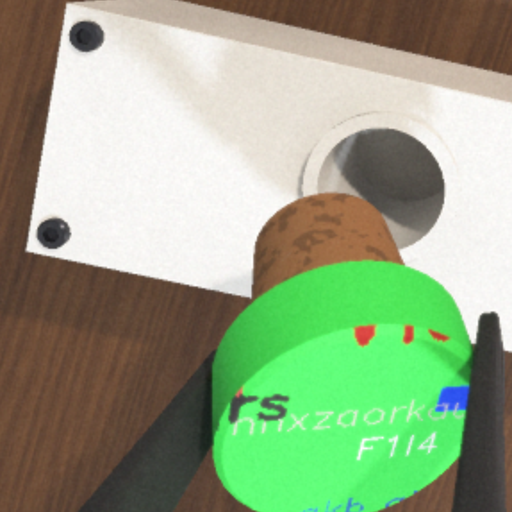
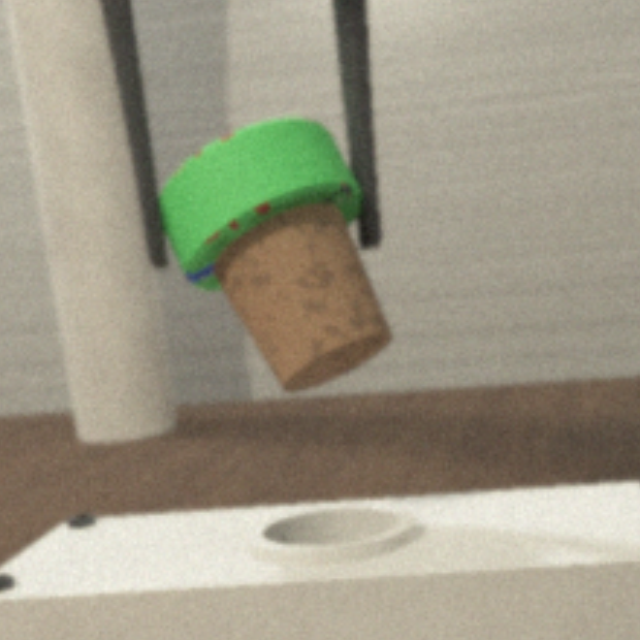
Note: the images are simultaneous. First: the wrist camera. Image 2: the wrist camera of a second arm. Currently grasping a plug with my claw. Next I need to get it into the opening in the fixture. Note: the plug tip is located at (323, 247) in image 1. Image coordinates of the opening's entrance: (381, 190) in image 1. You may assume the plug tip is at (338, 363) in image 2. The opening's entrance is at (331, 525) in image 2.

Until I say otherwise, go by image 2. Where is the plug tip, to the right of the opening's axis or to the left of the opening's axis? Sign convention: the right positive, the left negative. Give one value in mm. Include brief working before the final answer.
Tip at (338, 363), opening at (331, 525)
Gap along the axis ≈ 29.7 mm
Pushed straight in, it lands at (354, 520)
Its miss has a component of 23.3 px to the right
Scale that way ≈ 5.33 px/mm
Offset = 23.3 / 5.33 = 4.4 mm
Answer: 4.4
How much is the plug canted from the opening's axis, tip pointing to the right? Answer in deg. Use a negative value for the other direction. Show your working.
Tip at (338, 363)
30 mm back along its center line: (265, 219)
If it were straight, that would be at (320, 191)
The difference has a component of 58.4 px to the left
At about 5.6 px/mm, that's 58.4 / 5.6 = 10.4 mm
Its tail end leans asin(10.4 / 30) = 20° that way, so its tip points to the right
Answer: 20
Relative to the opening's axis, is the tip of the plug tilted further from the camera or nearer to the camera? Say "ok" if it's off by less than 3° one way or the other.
nearer
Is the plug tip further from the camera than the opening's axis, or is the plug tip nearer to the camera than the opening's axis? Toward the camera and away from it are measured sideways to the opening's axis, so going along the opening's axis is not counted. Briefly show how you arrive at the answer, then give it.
Image 2: tip at (338, 363), opening at (331, 525)
Image 1: tip at (323, 247), opening at (381, 190)
Let g be the gap along the axis, d the offset away from image 2's camera, and s the offset to the right in image 2
s ≈ 4.4 mm
In image 2 it looks 29.2 mm out along the axis: 0.97 g + 0.26 d = 29.2
In image 1 it looks 13.1 mm out along the axis: 0.31 g + 0.82 d + 0.48 s = 13.1
Solving: g = 29.5 mm, d = 2.2 mm
Answer: further
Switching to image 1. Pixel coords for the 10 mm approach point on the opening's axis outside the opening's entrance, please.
(371, 204)
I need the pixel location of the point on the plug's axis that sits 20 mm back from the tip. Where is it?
(338, 330)
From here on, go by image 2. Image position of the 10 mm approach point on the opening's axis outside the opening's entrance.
(325, 473)
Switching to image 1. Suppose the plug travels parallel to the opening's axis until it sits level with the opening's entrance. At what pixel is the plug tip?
(359, 199)
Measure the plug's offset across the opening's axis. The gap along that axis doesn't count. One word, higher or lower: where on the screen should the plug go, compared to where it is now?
higher
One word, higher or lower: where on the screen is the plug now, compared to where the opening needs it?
lower
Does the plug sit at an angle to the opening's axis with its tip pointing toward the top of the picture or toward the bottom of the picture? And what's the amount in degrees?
up, 21°
